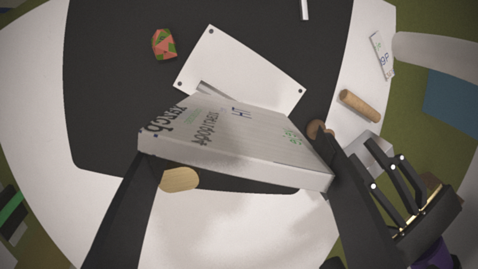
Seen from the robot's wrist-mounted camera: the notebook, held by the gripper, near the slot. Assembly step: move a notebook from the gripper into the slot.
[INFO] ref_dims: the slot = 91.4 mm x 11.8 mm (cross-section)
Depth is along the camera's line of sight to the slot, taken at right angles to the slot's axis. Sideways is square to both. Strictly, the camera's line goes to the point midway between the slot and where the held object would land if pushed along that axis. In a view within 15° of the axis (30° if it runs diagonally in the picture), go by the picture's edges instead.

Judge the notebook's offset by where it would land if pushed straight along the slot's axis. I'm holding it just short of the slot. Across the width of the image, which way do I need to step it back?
To the left.

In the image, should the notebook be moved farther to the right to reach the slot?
No

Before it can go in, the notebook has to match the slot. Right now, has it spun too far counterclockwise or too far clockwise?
counterclockwise

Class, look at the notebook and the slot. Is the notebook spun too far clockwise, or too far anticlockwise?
anticlockwise

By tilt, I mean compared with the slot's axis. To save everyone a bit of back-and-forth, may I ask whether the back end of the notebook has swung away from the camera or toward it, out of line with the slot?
Toward

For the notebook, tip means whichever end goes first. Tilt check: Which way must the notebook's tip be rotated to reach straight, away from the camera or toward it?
The tip must be rotated 6° toward the camera.

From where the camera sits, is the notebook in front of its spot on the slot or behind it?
in front

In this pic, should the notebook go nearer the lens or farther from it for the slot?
Farther

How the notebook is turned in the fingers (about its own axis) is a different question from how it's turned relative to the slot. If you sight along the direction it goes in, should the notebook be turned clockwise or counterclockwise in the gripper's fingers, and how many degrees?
Counterclockwise, 14 degrees

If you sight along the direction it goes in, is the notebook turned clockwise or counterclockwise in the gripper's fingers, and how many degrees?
Clockwise, 14 degrees

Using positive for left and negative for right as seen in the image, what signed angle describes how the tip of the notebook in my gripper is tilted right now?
-5°

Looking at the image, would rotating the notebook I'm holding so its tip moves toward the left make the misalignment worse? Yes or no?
No

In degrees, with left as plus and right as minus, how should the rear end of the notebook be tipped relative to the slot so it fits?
-5°
